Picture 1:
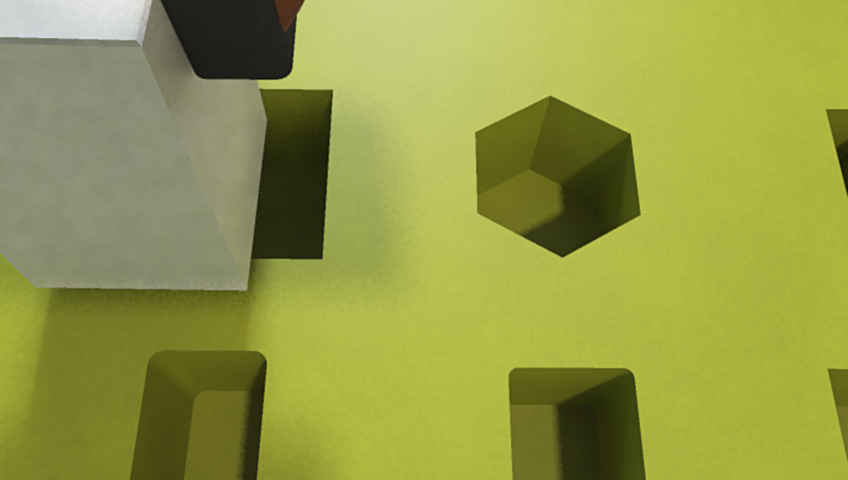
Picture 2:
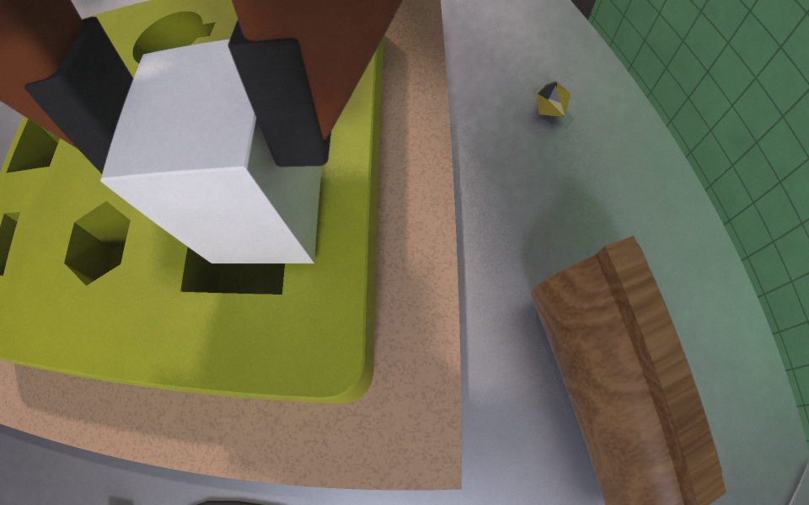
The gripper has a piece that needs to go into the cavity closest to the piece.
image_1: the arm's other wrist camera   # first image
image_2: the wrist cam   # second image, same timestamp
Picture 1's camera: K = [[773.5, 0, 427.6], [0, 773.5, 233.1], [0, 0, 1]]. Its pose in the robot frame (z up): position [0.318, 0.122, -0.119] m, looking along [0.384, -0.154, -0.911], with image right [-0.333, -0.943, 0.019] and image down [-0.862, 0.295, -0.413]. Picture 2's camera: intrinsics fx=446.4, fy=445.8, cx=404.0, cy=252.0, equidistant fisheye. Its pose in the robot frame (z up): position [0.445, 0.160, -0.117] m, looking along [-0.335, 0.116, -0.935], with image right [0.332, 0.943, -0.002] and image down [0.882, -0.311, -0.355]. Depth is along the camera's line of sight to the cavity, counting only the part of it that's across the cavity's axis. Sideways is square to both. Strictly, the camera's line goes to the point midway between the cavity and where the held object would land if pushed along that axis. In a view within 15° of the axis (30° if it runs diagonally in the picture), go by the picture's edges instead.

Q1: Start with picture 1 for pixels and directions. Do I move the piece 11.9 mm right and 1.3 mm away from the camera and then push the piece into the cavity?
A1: Not yet. Swing the piece's upper end 2° left and 2° towards the camera, pivoting on its tip. Then make that move, and guide it straight in.
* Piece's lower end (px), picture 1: [159, 199]
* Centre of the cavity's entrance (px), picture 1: [231, 169]
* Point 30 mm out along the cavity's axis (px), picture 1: [180, 52]
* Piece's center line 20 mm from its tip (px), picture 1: [117, 122]
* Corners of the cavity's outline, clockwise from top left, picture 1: [148, 87], [333, 89], [322, 259], [117, 257]
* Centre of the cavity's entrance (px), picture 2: [235, 240]
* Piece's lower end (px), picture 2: [266, 212]
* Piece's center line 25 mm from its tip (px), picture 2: [235, 171]
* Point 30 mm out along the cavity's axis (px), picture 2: [192, 191]
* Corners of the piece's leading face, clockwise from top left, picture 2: [226, 168], [322, 163], [314, 263], [212, 263]
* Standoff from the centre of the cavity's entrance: 3.2 mm
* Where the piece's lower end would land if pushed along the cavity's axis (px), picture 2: [269, 217]
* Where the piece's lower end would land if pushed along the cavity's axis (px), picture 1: [165, 208]
